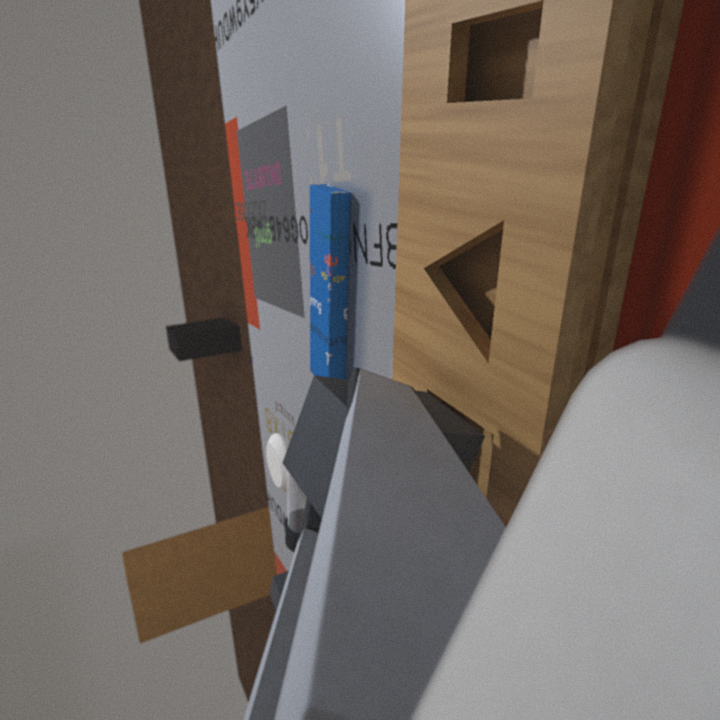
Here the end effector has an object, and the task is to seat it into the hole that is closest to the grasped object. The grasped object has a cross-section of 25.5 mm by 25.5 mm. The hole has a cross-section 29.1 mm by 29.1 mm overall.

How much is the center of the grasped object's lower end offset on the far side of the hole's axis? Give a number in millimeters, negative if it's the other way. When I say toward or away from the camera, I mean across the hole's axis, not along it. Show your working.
Tip at [436, 453], hole at [453, 455]
Gap along the axis ≈ 5.1 mm
Pushed straight in, it lands at [451, 448]
Its miss has a component of 0.1 px away from the camera
Scale that way ≈ 1.93 px/mm
Offset = 0.1 / 1.93 = 0.1 mm
So: 0.1
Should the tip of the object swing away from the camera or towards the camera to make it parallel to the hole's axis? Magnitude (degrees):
towards, 16 degrees
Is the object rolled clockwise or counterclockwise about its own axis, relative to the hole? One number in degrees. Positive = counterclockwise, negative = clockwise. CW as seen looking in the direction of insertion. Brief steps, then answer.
Across its tip, its midline runs from [419, 492] to [454, 412]
Matched to the hole, that would run from [420, 493] to [452, 411]
So it's rolled about 3° clockwise
So: -3
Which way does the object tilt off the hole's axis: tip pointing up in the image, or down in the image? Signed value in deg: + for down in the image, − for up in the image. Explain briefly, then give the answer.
Tip at [436, 453]
30 mm back along its center line: [349, 447]
If it were straight, that would be at [338, 482]
The difference has a component of 29.5 px up in the image
At about 4.08 px/mm, that's 29.5 / 4.08 = 7.2 mm
Its tail end leans asin(7.2 / 30) = 14° that way, so its tip points down in the image
So: 14
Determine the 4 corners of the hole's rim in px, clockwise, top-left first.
[427, 388], [493, 434], [482, 528], [422, 472]
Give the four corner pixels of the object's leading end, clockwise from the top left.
[426, 391], [485, 436], [447, 520], [394, 467]
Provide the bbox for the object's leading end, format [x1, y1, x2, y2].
[394, 391, 485, 520]
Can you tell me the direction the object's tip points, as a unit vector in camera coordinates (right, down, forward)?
[0.79, 0.14, 0.59]
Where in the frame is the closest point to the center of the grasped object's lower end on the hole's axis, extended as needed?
[438, 460]
